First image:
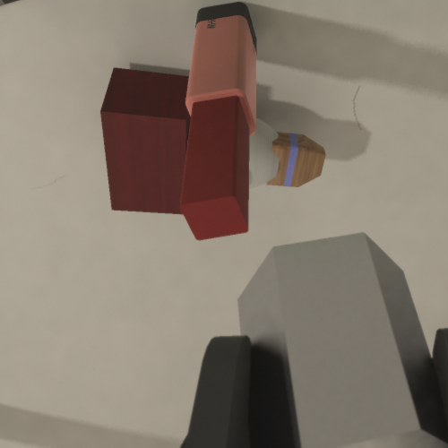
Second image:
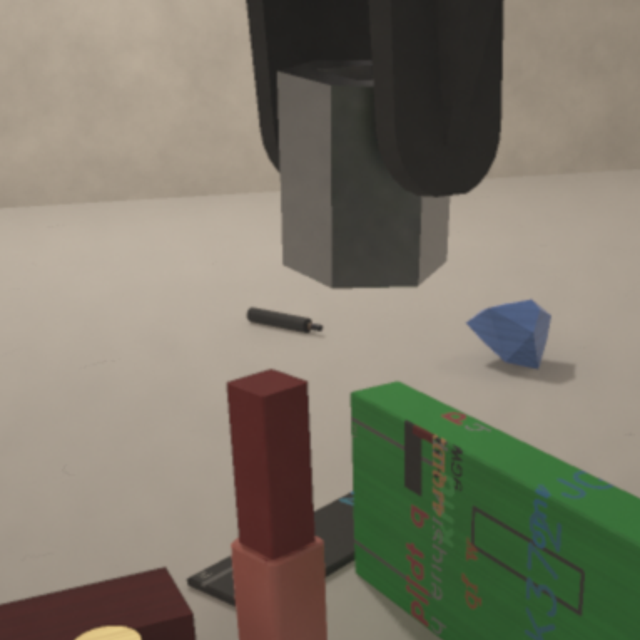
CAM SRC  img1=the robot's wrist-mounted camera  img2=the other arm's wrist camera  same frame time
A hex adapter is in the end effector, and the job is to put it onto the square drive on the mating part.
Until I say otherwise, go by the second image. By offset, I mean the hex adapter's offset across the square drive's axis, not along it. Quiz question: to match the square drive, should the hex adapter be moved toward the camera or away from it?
Away from it
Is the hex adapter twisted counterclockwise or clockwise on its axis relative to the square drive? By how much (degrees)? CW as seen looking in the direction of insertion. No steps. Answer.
clockwise, 7°
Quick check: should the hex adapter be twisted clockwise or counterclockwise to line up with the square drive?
counterclockwise
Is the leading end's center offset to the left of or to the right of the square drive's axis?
right
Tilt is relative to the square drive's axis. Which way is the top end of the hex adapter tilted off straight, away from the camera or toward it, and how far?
Toward the camera, 5 degrees
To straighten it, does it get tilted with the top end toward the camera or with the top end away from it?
Top away
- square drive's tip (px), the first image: [215, 219]
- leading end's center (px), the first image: [321, 283]
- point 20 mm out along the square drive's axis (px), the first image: [210, 291]
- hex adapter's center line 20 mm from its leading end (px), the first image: [342, 383]
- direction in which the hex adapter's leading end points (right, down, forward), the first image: [-0.21, -0.73, 0.65]
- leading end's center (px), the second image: [365, 264]
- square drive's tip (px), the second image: [267, 382]
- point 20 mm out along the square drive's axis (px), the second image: [261, 288]
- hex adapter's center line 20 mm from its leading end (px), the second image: [367, 156]
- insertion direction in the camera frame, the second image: [0.00, 0.91, 0.41]
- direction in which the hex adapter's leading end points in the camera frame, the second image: [-0.04, 0.87, 0.49]
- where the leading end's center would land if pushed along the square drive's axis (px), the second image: [368, 401]
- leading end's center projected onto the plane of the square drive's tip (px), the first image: [312, 181]
